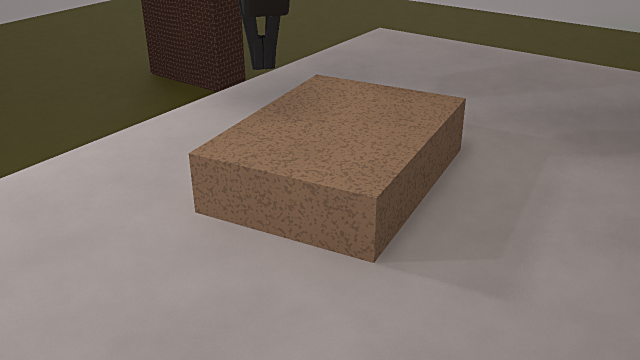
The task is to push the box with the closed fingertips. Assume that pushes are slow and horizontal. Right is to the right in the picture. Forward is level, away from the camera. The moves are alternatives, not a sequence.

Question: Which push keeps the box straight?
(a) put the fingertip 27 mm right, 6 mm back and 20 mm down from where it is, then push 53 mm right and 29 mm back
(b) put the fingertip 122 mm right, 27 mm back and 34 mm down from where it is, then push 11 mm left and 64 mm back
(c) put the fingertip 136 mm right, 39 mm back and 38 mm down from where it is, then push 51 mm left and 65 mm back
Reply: (c)

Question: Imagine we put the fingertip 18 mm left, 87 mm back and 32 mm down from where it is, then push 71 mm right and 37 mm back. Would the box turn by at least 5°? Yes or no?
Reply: No

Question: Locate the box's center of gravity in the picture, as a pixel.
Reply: [339, 151]

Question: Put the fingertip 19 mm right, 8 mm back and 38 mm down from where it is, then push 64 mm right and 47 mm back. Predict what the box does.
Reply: It slides, and turns clockwise by about 25° (seen from above).

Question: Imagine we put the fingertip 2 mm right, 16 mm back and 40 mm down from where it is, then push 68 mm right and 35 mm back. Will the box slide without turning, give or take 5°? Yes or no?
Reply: No

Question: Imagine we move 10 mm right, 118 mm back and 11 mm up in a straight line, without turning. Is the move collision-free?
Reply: Yes

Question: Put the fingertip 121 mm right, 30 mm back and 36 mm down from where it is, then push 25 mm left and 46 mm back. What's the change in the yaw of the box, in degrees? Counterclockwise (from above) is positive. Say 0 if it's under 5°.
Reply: 0

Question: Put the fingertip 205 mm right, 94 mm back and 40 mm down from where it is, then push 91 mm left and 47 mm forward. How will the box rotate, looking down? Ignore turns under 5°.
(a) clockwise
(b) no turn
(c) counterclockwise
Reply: c

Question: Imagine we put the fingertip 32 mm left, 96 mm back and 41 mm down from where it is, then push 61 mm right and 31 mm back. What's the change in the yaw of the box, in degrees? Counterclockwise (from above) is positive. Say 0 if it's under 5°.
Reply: 7

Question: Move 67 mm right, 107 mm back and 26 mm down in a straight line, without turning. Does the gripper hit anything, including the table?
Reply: Yes

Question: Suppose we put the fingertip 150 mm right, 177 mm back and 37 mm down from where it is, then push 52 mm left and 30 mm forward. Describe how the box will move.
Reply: It slides along with almost no turn.

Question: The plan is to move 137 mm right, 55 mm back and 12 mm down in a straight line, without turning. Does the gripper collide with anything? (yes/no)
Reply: yes

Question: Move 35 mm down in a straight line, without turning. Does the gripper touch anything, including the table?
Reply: No

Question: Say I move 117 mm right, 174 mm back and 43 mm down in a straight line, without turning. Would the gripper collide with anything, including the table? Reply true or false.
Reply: true

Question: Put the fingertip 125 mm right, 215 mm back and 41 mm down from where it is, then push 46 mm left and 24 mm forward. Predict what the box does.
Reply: It slides, and turns clockwise by about 15° (seen from above).

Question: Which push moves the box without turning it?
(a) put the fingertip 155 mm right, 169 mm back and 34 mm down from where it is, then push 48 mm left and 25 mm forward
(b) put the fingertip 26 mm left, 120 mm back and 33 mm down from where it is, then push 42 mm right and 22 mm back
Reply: (a)

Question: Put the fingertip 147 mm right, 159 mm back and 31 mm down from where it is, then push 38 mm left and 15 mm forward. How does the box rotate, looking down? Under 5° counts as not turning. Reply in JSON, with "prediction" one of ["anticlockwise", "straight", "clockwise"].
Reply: {"prediction": "straight"}
